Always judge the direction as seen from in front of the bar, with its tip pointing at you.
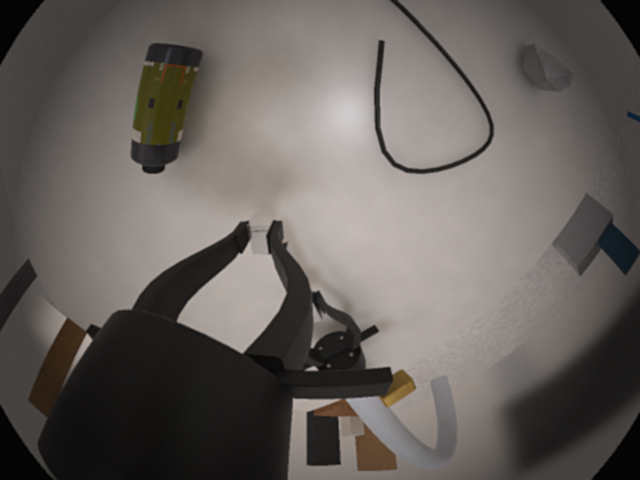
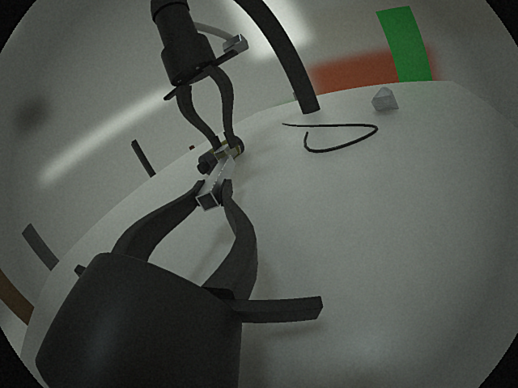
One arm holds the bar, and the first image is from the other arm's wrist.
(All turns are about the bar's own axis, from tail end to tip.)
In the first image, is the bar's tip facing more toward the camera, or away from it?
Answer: Toward

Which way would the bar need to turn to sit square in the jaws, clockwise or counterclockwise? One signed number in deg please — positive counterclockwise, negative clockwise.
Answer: 21

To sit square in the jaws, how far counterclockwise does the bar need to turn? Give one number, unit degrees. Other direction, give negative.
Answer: 21
